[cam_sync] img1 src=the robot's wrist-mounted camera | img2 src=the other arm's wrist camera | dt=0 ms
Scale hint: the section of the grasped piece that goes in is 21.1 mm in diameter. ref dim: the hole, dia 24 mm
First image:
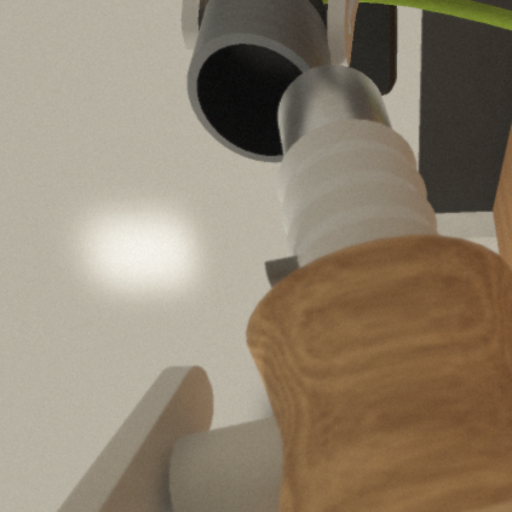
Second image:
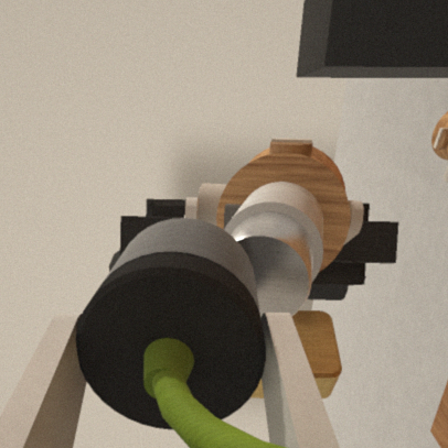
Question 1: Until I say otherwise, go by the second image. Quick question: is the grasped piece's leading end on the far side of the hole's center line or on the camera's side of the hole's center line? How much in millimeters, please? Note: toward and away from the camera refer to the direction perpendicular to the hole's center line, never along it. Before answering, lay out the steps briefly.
Tip at (259, 282), hole at (185, 286)
Gap along the axis ≈ 5.0 mm
Pushed straight in, it lands at (260, 292)
Its miss has a component of 4.2 px away from the camera
Scale that way ≈ 4.63 px/mm
Offset = 4.2 / 4.63 = 0.9 mm
So: 0.9 mm to the far side
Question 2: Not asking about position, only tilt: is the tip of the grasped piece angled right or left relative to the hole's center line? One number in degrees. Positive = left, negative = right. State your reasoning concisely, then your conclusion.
Tip at (259, 282)
50 mm back along its center line: (280, 222)
If it were straight, that would be at (248, 222)
The difference has a component of 32.0 px right
At about 3.24 px/mm, that's 32.0 / 3.24 = 9.9 mm
Its tail end leans asin(9.9 / 50) = 11° that way, so its tip points left
So: +11
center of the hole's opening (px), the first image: (259, 106)
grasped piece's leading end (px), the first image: (331, 116)
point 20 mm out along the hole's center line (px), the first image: (248, 176)
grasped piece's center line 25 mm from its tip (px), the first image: (355, 210)
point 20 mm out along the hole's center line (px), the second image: (192, 254)
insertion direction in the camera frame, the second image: [-0.07, 0.46, -0.89]
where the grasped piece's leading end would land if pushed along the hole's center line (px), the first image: (332, 100)
